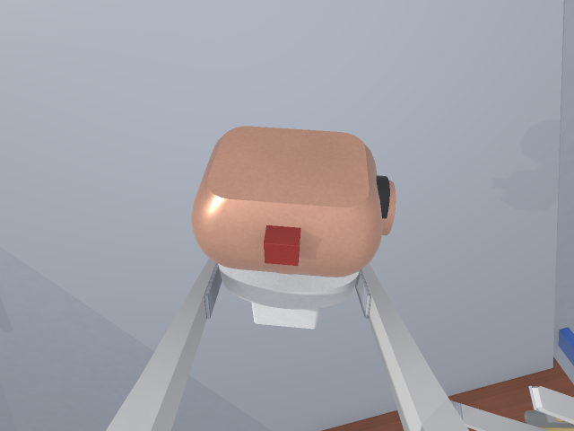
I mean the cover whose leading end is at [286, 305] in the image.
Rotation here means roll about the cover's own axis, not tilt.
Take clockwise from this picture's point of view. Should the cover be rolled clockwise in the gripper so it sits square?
No
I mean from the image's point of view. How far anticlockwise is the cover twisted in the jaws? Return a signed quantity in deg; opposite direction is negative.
-5
